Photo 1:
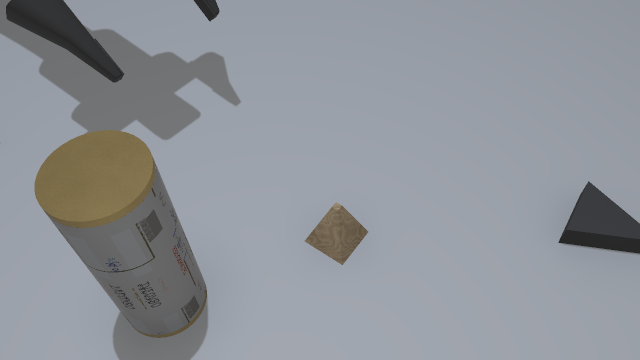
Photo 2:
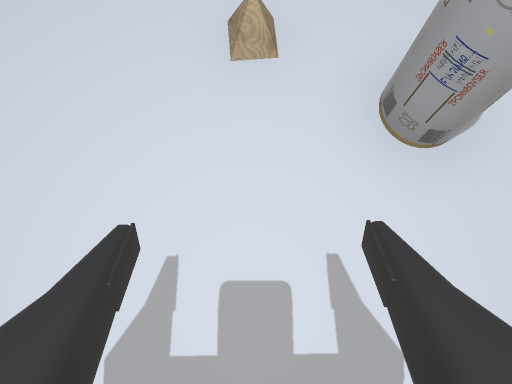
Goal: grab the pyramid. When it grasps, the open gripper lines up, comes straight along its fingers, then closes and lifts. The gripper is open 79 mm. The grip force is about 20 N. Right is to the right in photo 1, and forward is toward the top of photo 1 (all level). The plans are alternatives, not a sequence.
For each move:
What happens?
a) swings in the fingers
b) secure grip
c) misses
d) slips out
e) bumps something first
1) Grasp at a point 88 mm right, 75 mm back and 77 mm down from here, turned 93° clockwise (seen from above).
e
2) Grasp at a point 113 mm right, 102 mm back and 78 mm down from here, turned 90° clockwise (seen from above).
b
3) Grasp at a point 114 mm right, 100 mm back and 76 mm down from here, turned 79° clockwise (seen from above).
b
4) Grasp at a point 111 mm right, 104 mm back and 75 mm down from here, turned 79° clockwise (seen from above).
b
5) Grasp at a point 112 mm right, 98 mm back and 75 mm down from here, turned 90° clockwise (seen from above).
b
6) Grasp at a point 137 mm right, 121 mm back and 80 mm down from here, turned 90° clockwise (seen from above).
e
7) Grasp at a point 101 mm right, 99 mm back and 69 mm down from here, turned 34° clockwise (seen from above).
d
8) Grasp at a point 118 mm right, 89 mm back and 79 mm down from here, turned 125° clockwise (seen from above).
d
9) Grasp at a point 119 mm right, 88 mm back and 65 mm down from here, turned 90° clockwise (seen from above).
c
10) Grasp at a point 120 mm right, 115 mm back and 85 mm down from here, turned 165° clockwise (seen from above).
e
